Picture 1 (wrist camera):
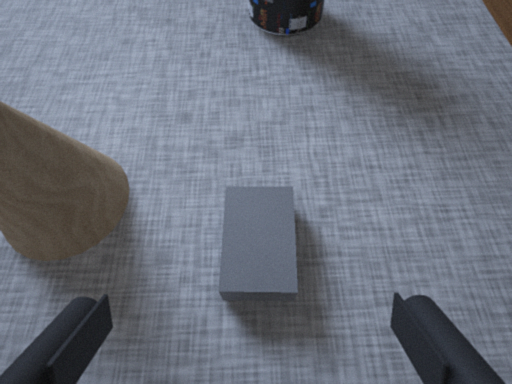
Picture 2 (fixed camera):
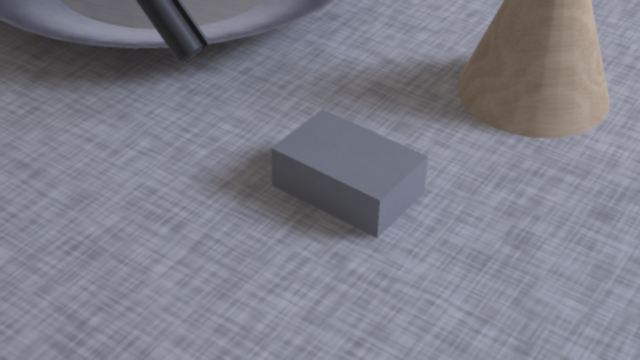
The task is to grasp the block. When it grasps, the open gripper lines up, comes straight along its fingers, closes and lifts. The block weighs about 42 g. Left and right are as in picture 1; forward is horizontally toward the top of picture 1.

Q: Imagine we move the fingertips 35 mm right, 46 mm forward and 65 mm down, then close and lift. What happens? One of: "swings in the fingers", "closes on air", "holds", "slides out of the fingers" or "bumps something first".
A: bumps something first

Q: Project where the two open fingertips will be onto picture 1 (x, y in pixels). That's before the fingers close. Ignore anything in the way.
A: (241, 241) and (397, 239)
